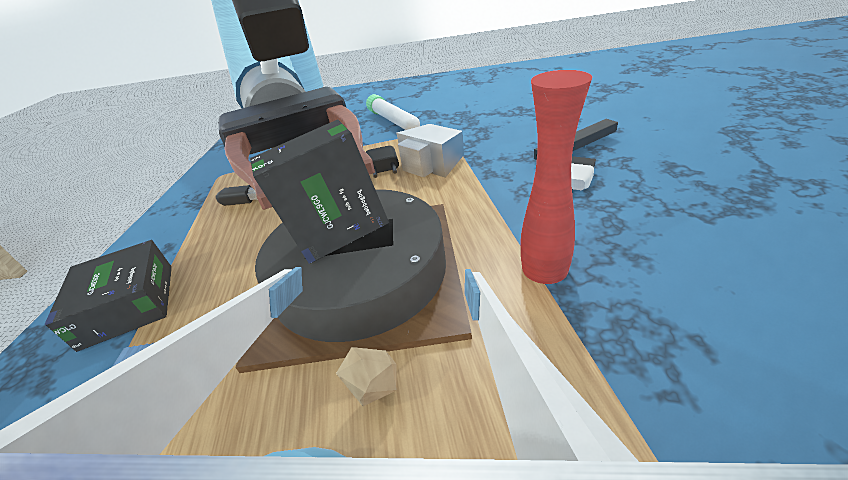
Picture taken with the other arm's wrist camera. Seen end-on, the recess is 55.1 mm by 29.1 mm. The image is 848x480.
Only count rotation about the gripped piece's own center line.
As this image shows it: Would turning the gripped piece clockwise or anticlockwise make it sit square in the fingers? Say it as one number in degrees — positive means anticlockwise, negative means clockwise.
0
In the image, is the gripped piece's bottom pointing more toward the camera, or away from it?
away
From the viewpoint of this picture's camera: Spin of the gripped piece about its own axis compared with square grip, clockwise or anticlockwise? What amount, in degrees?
0 degrees
